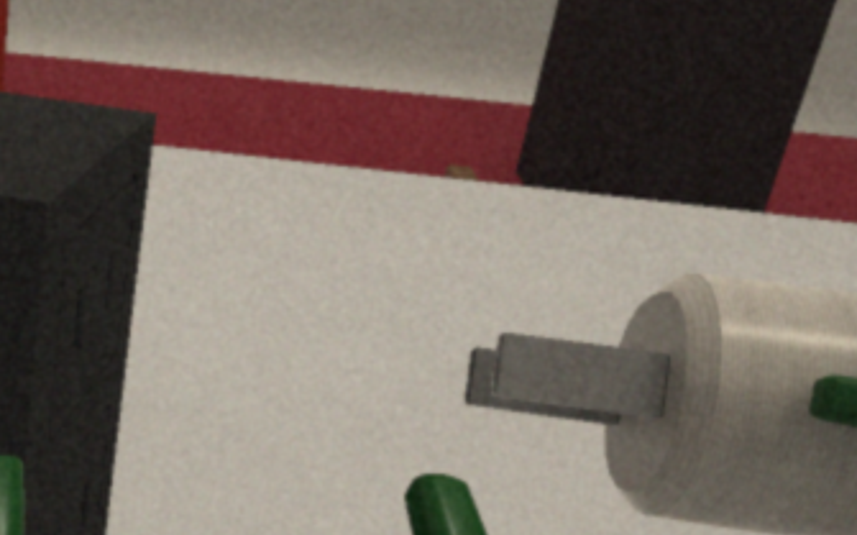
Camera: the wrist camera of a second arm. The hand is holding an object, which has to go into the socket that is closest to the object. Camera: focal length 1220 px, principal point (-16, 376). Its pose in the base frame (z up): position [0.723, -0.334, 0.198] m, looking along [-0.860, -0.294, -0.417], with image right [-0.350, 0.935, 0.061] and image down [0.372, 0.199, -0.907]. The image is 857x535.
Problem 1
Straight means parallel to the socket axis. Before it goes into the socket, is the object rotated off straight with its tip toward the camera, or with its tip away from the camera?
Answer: It's rotated with its tip toward the camera.

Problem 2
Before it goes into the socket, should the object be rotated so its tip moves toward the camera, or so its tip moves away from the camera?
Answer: It should be rotated so its tip moves away from the camera.

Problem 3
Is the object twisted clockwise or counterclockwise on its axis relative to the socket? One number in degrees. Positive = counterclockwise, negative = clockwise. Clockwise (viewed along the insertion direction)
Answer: -29

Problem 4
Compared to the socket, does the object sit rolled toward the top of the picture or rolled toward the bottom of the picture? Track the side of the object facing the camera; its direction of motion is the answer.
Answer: up

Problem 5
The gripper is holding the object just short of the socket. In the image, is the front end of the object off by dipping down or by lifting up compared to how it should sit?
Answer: down

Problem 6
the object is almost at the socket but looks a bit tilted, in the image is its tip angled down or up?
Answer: its tip is angled down.

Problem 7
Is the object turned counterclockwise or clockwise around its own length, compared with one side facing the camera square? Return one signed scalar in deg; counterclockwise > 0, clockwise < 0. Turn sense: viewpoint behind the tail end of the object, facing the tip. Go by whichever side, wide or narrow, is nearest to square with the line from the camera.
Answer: -7

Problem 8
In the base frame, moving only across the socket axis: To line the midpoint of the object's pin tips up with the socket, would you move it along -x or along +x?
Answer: +x

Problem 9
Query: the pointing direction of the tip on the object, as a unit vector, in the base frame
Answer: [0.12, -0.99, -0.01]

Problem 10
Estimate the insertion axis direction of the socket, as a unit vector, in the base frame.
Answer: [0.00, -1.00, 0.00]

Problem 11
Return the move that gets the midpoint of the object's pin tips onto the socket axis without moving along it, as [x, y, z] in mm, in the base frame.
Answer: [2.3, 0.0, 0.4]

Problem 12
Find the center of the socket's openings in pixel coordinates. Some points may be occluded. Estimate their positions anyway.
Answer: (95, 302)

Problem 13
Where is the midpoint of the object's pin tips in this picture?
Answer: (480, 369)

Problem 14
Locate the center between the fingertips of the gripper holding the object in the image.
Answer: (757, 410)

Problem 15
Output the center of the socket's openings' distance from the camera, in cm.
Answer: 13.8 cm

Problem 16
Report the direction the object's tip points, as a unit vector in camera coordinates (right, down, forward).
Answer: [-0.97, -0.14, 0.19]

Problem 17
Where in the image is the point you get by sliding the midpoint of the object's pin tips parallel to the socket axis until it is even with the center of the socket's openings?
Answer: (100, 298)
